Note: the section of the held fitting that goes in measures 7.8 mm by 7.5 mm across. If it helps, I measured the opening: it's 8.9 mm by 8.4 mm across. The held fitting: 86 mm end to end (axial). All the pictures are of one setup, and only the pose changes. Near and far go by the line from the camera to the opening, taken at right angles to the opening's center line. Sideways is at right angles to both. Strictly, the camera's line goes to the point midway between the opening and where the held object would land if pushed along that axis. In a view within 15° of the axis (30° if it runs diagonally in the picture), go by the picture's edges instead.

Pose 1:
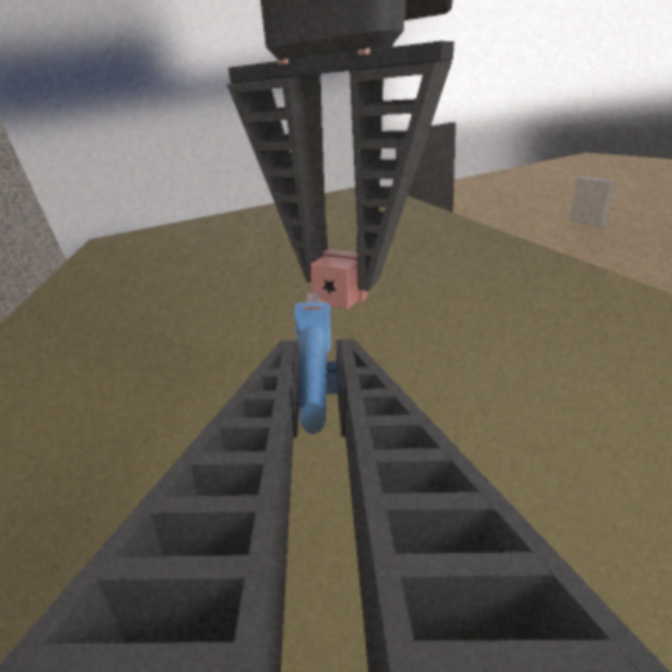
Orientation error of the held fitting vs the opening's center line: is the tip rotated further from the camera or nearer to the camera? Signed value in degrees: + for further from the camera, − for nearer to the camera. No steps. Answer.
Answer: 22
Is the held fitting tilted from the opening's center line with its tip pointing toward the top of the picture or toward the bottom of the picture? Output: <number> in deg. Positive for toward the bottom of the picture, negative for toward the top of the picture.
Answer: -18

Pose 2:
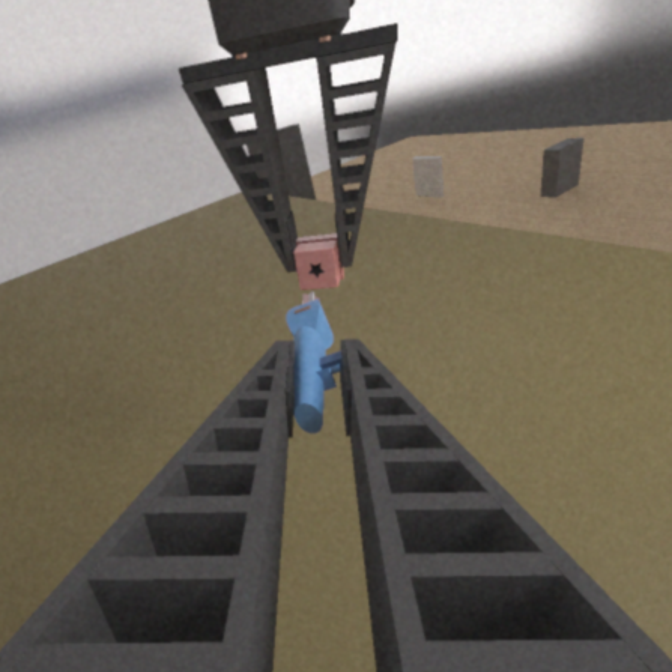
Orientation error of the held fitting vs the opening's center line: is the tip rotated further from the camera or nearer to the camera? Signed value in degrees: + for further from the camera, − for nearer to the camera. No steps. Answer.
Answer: 4
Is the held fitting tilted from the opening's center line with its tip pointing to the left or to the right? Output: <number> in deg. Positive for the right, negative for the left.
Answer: -7

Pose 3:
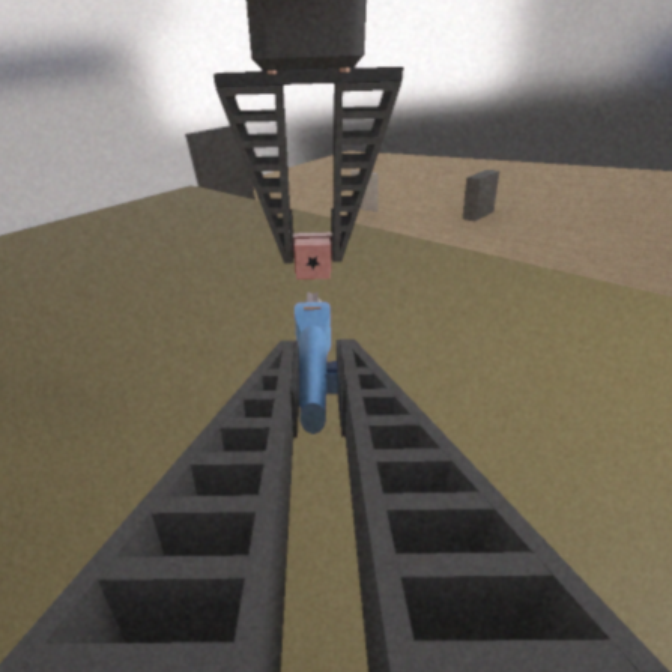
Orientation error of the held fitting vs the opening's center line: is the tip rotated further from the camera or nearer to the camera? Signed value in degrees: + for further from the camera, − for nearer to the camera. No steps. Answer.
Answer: 0
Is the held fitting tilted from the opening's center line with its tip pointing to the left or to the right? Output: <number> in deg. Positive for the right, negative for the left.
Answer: 0

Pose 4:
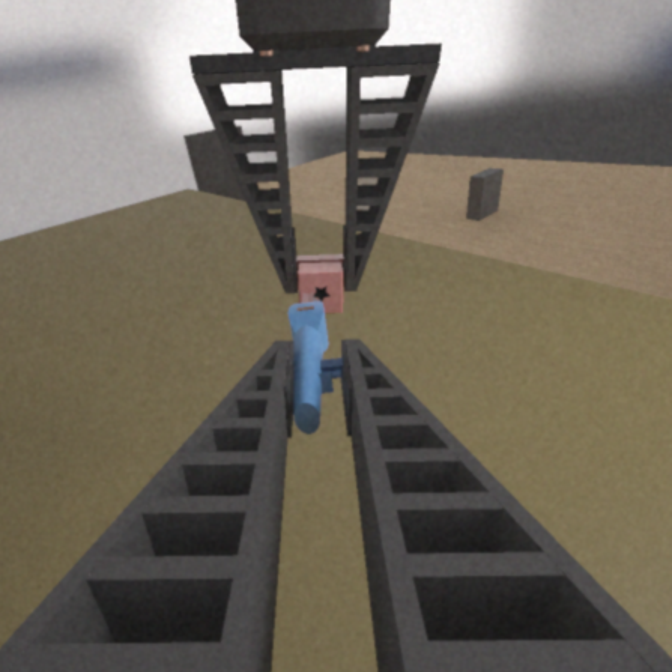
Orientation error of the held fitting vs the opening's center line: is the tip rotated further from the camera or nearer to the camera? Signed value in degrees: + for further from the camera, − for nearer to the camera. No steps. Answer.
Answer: 0
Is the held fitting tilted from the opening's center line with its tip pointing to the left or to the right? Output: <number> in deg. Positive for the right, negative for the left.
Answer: 0

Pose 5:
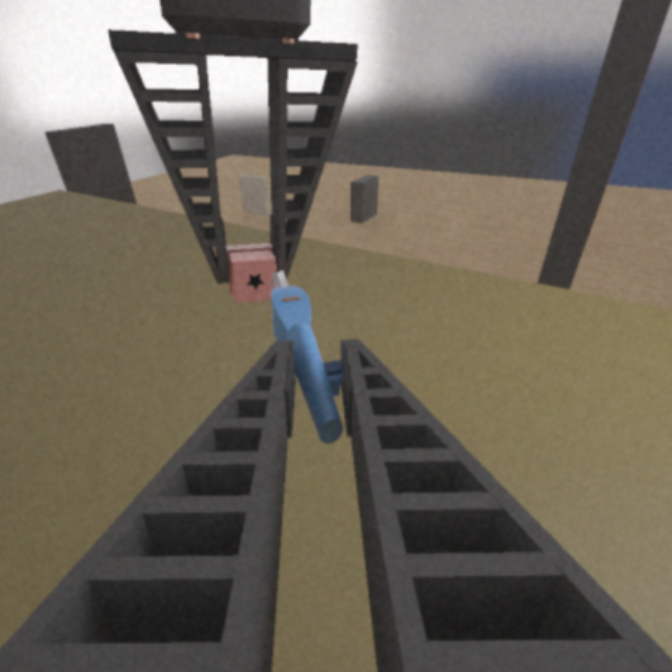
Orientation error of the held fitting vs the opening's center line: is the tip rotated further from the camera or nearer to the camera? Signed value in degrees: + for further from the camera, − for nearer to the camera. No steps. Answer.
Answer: -10
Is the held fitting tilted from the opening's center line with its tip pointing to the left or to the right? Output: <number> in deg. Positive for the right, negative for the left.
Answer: 5

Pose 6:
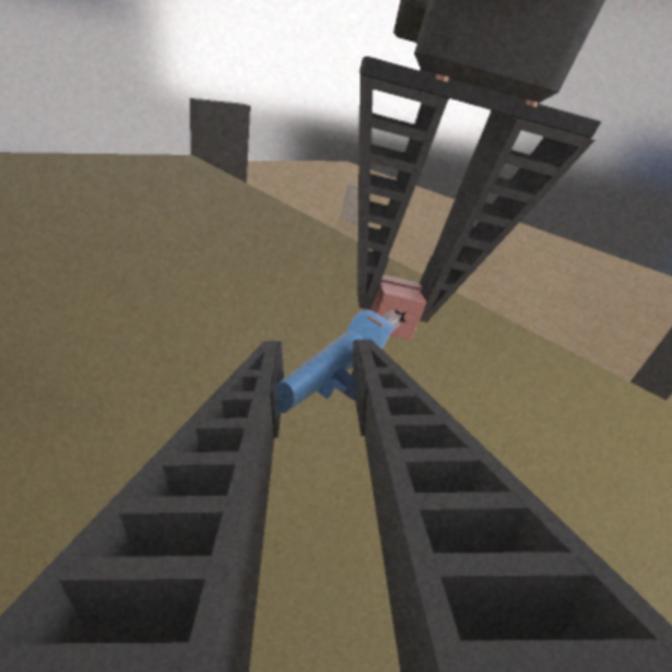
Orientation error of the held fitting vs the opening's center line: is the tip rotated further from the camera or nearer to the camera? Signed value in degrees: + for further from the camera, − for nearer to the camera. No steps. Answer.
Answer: 21
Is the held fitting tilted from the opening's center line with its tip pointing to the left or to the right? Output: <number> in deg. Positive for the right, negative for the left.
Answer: 25
